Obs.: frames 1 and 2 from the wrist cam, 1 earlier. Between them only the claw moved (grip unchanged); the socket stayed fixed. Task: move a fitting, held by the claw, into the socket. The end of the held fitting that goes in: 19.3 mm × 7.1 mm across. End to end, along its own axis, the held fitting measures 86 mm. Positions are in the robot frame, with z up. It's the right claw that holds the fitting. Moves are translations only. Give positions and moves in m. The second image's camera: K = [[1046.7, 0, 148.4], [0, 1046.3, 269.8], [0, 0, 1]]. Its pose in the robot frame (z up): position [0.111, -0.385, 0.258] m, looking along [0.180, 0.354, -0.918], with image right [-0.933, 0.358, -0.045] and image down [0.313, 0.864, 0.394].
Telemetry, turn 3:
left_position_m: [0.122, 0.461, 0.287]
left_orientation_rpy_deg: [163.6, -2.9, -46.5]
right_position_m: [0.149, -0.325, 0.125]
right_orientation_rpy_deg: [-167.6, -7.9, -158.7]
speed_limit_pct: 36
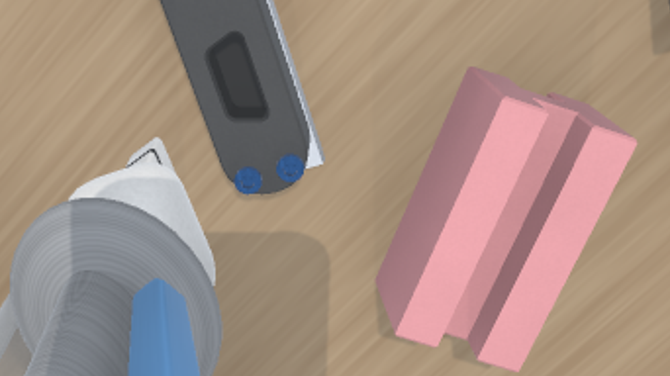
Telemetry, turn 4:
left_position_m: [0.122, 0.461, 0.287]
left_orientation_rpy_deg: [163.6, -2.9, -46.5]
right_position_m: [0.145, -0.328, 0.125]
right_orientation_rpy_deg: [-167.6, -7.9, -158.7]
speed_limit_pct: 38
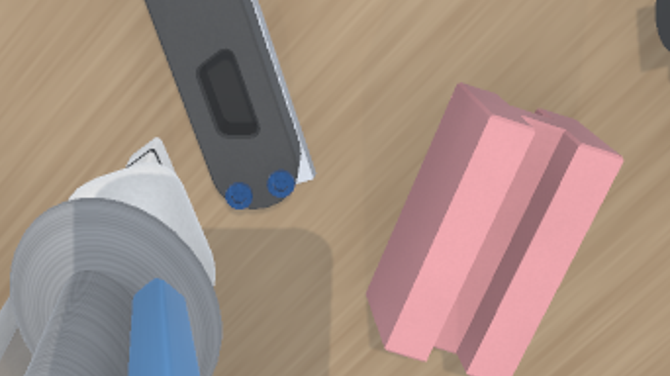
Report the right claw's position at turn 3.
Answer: [0.149, -0.325, 0.125]

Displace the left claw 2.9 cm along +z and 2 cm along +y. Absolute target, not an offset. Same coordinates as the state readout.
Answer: [0.122, 0.481, 0.316]
